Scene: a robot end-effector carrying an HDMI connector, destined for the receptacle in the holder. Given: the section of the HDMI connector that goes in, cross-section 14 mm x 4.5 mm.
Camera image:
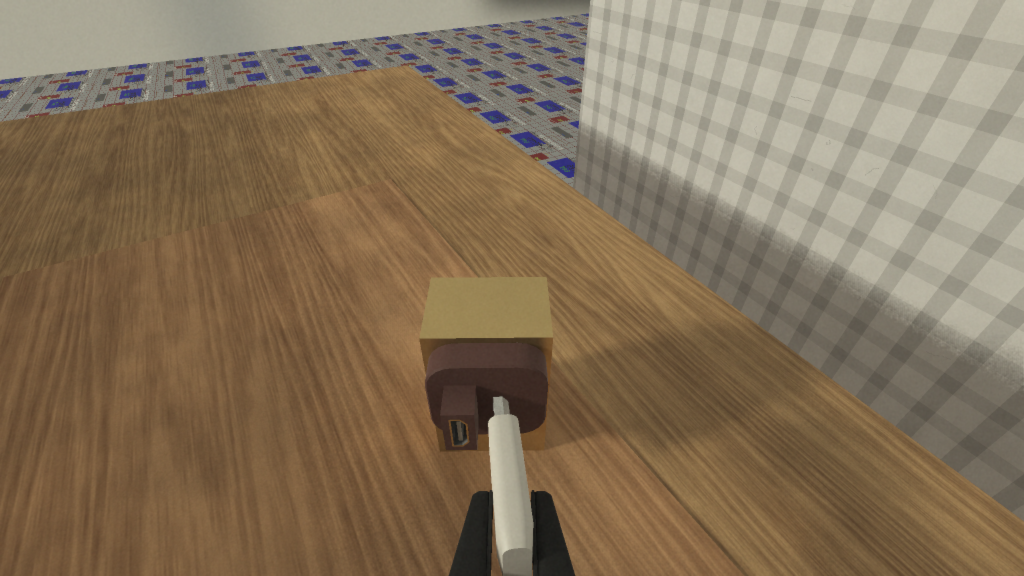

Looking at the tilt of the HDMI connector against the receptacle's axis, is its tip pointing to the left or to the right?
left

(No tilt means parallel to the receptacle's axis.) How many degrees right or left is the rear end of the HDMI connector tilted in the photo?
4.4° right.

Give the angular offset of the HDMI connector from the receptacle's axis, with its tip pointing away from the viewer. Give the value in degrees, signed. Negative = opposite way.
9.6

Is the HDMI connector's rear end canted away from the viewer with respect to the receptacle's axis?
no

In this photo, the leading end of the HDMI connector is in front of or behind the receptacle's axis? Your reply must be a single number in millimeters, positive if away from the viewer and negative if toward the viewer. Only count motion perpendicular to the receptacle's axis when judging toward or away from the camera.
-14.0

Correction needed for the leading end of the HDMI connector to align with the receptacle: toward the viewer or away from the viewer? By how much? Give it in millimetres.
away, 14.0 mm

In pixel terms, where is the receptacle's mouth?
(459, 433)

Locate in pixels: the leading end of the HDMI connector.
(501, 412)

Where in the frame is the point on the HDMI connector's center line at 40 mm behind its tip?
(514, 537)

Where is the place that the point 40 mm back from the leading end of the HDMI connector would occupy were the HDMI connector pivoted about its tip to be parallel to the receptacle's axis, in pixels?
(500, 551)

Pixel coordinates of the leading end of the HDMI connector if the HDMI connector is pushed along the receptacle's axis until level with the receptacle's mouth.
(501, 409)

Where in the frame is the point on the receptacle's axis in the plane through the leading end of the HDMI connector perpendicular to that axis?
(459, 436)
